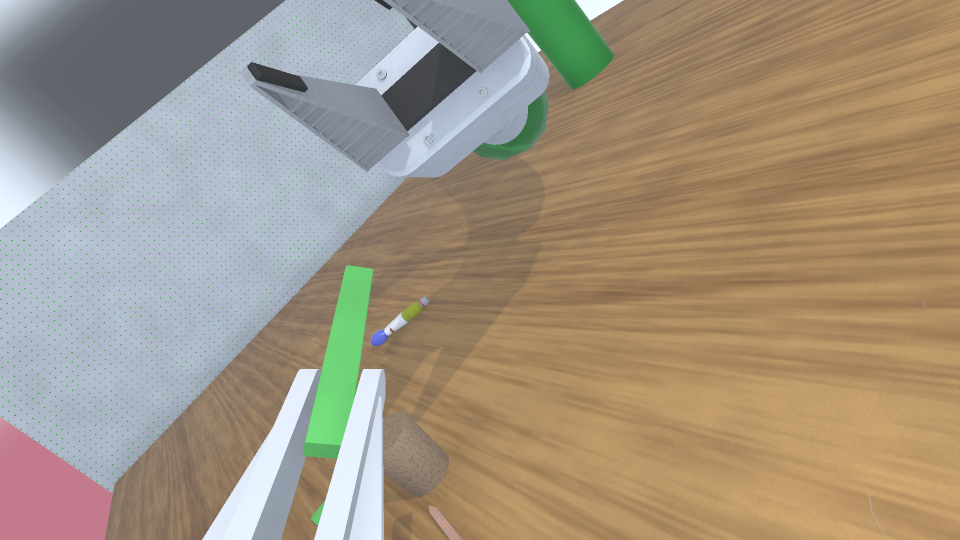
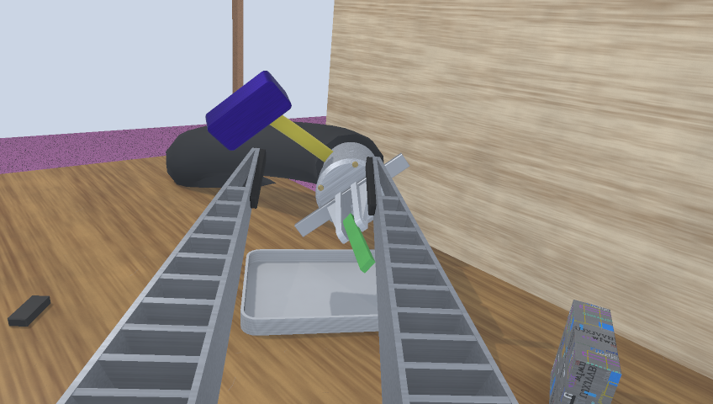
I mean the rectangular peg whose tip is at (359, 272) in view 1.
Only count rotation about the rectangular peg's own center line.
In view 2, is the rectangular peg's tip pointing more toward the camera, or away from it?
toward
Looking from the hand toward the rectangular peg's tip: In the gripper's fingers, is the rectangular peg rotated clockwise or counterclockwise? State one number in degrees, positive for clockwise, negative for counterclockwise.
12
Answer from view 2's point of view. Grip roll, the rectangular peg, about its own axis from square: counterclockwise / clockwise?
counterclockwise
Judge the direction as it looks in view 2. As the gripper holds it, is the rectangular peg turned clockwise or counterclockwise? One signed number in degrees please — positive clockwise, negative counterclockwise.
-12
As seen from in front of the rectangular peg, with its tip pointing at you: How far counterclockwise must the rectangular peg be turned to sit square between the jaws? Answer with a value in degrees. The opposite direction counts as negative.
-12
